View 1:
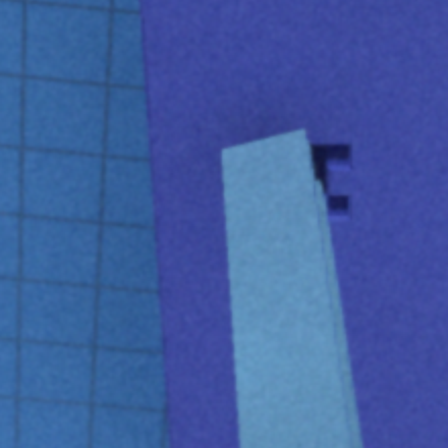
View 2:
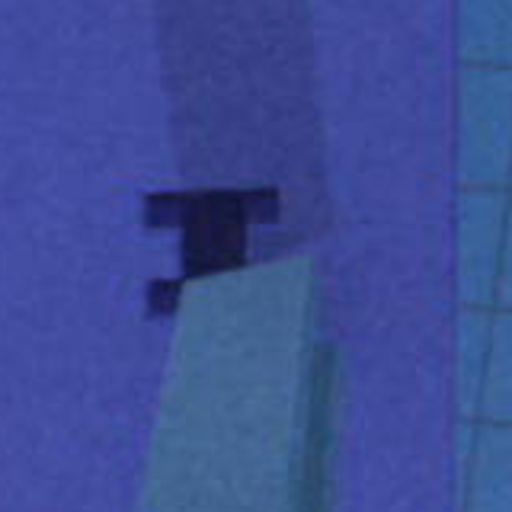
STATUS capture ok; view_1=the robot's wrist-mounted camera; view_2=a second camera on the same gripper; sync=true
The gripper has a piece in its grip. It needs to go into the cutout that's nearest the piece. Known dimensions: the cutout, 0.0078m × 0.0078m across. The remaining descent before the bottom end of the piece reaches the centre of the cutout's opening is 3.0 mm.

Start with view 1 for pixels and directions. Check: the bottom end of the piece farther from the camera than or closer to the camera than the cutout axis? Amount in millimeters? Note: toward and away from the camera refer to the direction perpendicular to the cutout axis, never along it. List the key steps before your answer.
View 1: tip at (273, 171), cutout at (305, 182)
View 2: tip at (265, 323), cutout at (214, 253)
Let g be the gap along the axis, d the offset away from view 1's camera, and s the offset to the right in view 1
s ≈ -2.9 mm
In view 1 it looks -0.9 mm out along the axis: 0.54 g + 0.84 d + 0.01 s = -0.9
In view 2 it looks 4.0 mm out along the axis: 0.4 g - 0.92 d - 0.02 s = 4.0
Solving: g = 3.0 mm, d = -3.0 mm
Answer: Closer, 3.0 mm

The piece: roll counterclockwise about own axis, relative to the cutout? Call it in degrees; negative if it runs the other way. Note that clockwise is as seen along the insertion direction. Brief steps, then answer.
Across its tip, its midline runs from (232, 182) to (314, 161)
Matched to the cutout, that would run from (231, 173) to (315, 170)
So it's rolled about 14° counterclockwise
Answer: 14

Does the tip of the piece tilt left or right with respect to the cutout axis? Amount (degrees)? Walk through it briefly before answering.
Tip at (273, 171)
30 mm back along its center line: (297, 388)
If it were straight, that would be at (263, 389)
The difference has a component of 33.3 px right
At about 13.44 px/mm, that's 33.3 / 13.44 = 2.5 mm
Its back end leans asin(2.5 / 30) = 5° that way, so its tip points left
Answer: Left, 5 degrees

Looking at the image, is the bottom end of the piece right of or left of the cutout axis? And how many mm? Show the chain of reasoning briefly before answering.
Tip at (273, 171), cutout at (305, 182)
Gap along the axis ≈ 3.0 mm
Pushed straight in, it lands at (274, 153)
Its miss has a component of 32.3 px left
Scale that way ≈ 10.98 px/mm
Offset = 32.3 / 10.98 = 2.9 mm
Answer: Left, 2.9 mm
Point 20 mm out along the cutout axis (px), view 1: (303, 315)
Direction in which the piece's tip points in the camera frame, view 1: [-0.08, -0.56, 0.82]
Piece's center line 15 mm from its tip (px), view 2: (248, 444)
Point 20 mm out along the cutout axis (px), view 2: (216, 409)
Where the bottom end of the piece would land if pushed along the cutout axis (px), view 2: (263, 301)

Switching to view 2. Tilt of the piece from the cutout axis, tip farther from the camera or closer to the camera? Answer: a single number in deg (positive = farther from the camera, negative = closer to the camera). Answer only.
0
